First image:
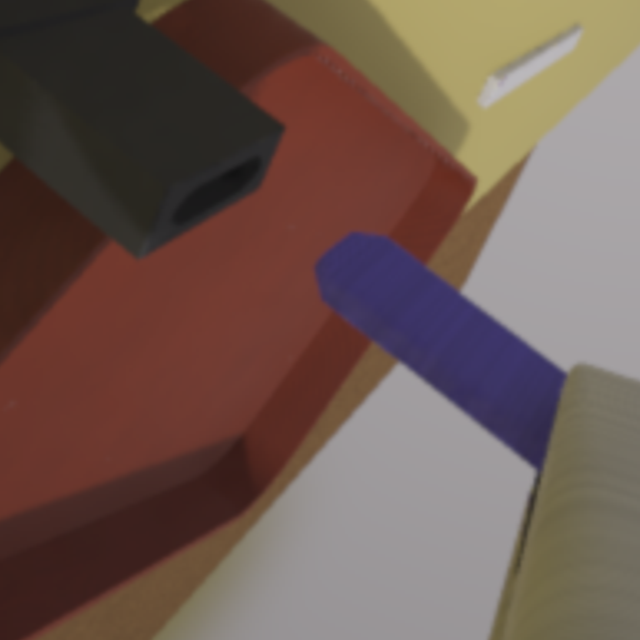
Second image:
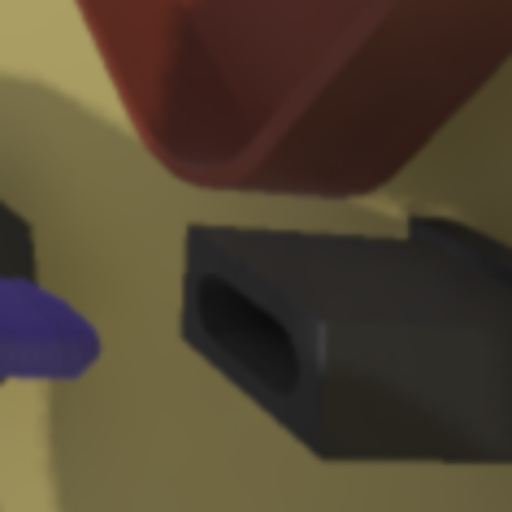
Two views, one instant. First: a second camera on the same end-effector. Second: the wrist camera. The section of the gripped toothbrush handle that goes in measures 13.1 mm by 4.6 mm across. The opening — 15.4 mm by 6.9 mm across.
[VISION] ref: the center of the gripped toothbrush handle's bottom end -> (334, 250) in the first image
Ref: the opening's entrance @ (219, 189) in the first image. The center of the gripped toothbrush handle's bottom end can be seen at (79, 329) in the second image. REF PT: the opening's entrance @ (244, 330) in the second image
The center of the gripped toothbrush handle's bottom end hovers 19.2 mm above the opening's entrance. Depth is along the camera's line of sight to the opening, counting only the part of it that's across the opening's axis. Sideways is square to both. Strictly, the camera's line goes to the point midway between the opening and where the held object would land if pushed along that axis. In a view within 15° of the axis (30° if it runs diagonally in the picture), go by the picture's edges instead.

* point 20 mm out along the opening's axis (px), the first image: (322, 271)
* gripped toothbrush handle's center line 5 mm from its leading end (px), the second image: (38, 327)
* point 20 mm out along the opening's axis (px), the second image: (86, 323)
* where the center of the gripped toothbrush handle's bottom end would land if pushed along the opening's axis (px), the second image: (228, 335)
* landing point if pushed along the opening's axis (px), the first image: (236, 173)

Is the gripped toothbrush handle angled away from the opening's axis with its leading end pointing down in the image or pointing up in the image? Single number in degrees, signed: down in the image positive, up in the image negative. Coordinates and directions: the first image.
0

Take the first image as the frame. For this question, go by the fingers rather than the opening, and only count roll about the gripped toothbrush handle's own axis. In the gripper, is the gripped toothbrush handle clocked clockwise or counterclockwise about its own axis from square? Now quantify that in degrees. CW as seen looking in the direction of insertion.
counterclockwise, 10 degrees

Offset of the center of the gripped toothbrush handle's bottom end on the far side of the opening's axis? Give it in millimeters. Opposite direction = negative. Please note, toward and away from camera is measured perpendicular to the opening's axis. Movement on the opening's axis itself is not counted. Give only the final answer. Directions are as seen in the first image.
0.4

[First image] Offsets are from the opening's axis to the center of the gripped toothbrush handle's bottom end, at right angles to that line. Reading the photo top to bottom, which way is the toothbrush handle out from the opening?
Toward the top

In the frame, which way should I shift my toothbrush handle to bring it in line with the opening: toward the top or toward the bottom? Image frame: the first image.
bottom
